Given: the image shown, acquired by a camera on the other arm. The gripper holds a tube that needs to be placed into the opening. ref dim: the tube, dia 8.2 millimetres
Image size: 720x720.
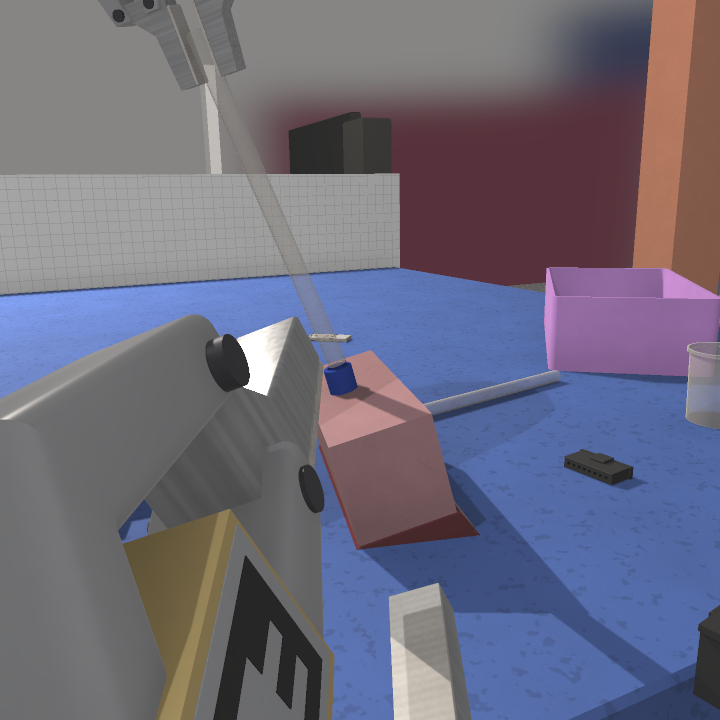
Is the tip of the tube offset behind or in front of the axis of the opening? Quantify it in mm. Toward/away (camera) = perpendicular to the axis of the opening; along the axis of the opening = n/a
1.4 mm behind
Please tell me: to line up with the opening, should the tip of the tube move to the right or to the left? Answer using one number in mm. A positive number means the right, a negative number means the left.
-0.7
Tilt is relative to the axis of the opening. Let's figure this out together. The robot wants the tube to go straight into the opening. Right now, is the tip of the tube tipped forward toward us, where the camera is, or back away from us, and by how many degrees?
Forward toward us, 3 degrees.
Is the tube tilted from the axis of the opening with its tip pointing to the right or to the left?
right
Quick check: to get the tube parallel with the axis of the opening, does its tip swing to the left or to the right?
left
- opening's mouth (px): [337, 366]
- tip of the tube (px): [337, 364]
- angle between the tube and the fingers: 10 degrees
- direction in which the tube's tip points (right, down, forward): [0.38, 0.90, 0.22]
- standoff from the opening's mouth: 0.7 mm
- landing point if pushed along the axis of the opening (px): [338, 365]
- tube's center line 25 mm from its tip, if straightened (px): [322, 311]
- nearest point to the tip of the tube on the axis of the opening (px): [336, 365]
